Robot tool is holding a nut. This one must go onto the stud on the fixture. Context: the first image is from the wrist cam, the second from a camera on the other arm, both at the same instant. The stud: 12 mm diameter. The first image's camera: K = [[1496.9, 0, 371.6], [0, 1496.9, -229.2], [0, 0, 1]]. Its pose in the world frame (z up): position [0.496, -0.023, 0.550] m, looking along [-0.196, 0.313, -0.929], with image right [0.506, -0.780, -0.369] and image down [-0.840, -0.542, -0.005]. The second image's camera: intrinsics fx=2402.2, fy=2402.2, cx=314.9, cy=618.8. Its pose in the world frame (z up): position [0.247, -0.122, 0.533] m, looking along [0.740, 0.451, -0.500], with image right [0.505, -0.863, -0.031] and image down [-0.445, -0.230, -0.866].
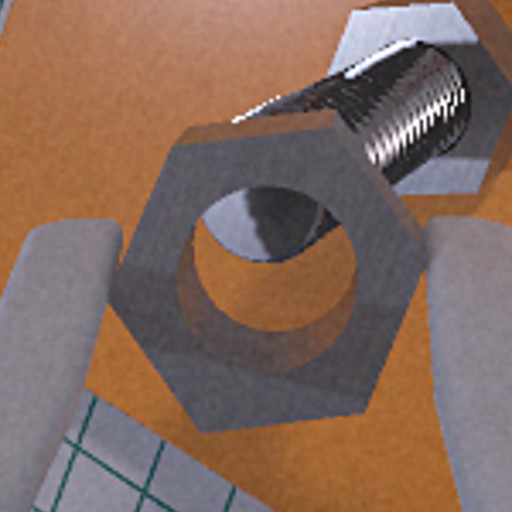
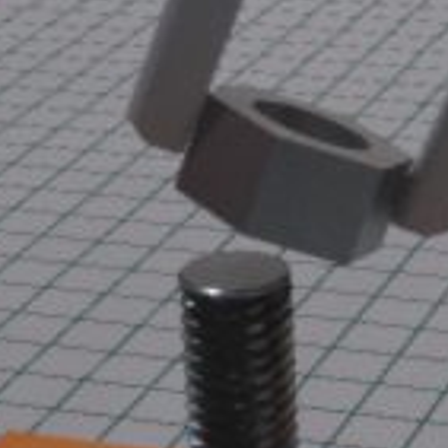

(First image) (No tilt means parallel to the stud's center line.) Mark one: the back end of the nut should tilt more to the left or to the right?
left
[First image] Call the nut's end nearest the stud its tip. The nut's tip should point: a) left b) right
b
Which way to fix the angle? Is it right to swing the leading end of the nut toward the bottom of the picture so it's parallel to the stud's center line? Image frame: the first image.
no
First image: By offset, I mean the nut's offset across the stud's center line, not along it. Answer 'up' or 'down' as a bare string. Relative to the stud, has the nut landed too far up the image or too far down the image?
down
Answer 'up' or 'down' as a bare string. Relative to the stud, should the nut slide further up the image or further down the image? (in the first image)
up
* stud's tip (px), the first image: (255, 191)
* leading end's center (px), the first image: (276, 246)
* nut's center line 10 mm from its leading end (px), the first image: (267, 278)
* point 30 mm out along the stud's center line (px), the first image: (39, 317)
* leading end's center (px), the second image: (277, 221)
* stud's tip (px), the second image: (234, 269)
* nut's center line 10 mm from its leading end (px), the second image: (311, 127)
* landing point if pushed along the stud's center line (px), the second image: (279, 275)
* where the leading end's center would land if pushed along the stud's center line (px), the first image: (307, 224)
